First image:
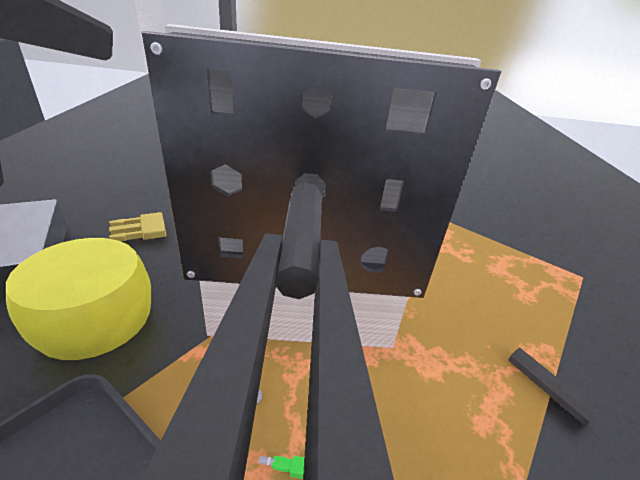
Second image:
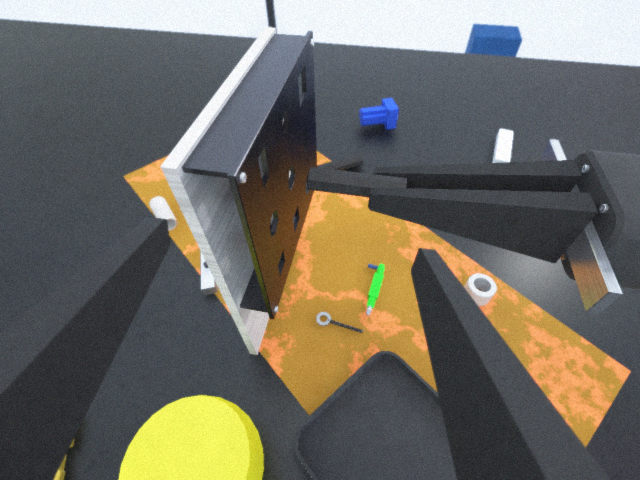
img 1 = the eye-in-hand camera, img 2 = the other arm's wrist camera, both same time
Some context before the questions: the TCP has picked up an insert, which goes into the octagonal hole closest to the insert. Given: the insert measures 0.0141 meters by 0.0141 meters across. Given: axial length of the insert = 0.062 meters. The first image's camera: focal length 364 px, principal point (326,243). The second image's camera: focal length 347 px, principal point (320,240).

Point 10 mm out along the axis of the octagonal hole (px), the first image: (309,197)
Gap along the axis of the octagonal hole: 13 mm
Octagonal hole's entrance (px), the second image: (291,177)
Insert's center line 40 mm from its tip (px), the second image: (370,185)
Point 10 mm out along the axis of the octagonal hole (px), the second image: (306,178)
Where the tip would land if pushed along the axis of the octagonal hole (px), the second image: (291,176)
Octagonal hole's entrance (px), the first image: (309,188)
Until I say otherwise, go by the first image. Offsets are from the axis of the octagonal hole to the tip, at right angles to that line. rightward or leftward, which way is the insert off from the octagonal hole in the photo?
leftward
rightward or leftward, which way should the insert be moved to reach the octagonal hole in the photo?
rightward
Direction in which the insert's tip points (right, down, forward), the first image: [0.01, -0.58, 0.82]
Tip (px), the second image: (310,178)
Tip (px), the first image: (306,196)
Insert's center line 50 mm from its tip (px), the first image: (298,260)
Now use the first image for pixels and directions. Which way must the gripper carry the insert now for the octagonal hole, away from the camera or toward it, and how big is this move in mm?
Away from the camera, 2 mm.
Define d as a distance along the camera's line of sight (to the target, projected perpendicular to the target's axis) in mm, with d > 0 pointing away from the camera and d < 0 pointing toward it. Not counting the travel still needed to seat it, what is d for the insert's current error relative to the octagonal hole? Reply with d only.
-2
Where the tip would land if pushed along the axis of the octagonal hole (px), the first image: (307,184)
